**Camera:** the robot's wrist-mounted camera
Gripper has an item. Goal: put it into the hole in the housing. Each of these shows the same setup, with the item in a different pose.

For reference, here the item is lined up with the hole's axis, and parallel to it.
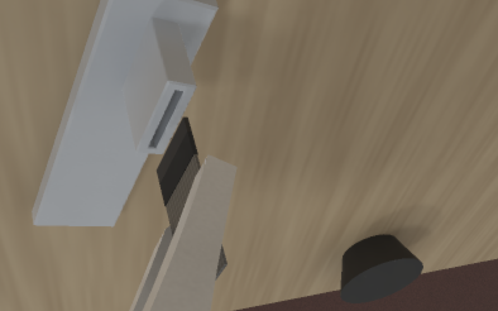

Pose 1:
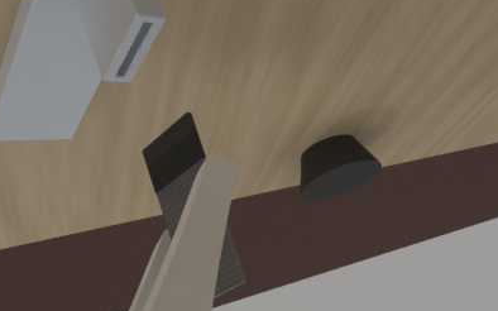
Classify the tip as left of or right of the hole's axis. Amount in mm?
Right, 0.4 mm
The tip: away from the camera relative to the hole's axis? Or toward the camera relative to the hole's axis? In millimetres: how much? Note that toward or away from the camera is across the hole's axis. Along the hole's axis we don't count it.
0.0 mm

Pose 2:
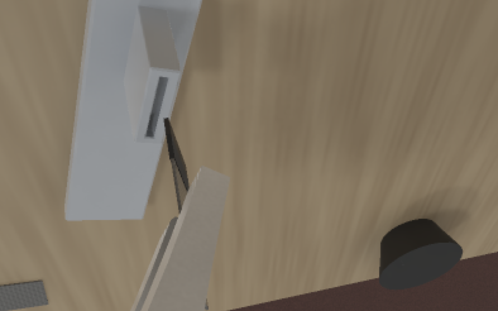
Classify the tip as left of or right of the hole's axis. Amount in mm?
Right, 2.3 mm
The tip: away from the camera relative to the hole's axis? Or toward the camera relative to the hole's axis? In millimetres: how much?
Away, 0.7 mm

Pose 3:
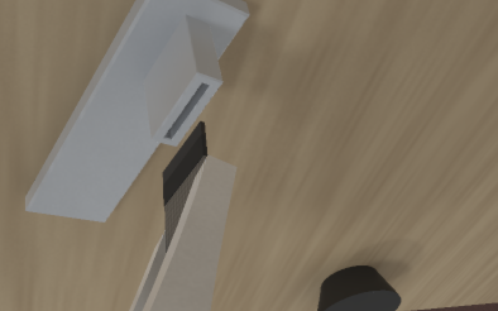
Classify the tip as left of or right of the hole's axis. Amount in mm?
Left, 2.0 mm
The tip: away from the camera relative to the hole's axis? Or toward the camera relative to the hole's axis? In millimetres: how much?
Away, 0.8 mm

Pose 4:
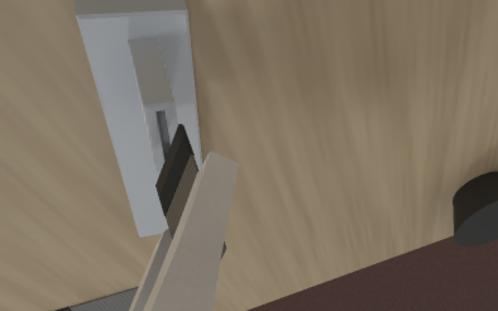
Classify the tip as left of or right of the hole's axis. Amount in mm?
Left, 0.1 mm

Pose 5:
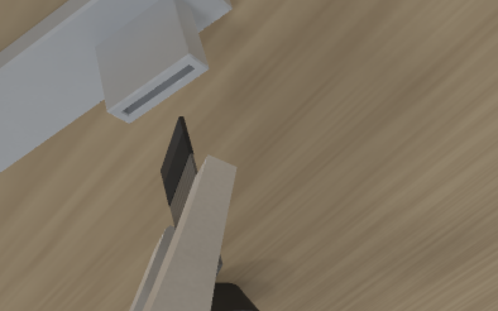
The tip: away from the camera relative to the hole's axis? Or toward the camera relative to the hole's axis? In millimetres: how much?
Away, 5.6 mm

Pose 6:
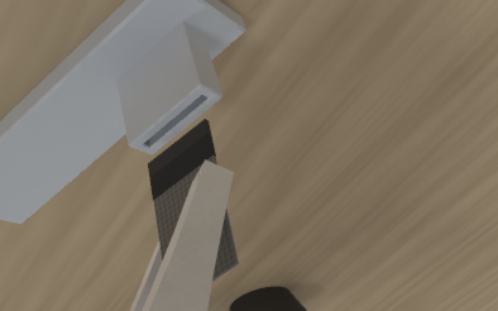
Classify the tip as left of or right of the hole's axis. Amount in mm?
Left, 0.6 mm
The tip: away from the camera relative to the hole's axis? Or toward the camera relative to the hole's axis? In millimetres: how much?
Away, 1.9 mm

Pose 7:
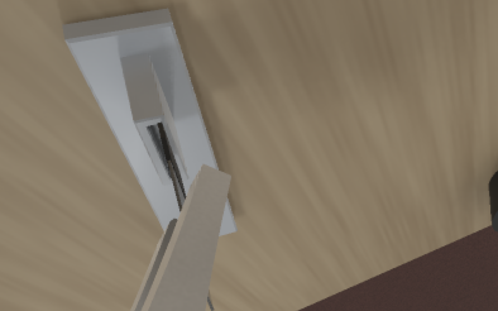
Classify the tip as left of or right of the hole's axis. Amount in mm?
Right, 1.3 mm
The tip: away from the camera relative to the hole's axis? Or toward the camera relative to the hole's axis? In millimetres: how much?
Toward, 4.9 mm
